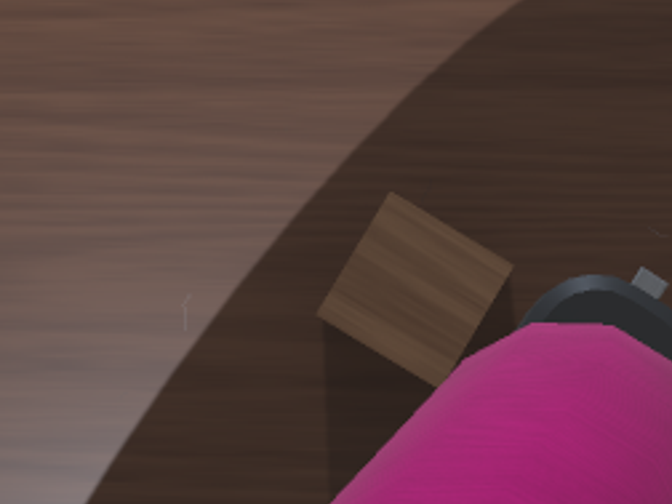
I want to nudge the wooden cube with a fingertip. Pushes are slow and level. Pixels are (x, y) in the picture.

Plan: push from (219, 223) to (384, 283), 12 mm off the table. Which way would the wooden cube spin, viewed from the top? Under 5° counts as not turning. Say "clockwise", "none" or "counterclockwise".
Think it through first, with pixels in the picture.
In the picture, it goes mostly right.
The center of mass is at (415, 292).
The push's line passes through the center of mass.
Pushing right, through the center of mass, slides it with almost no turn.
Answer: none
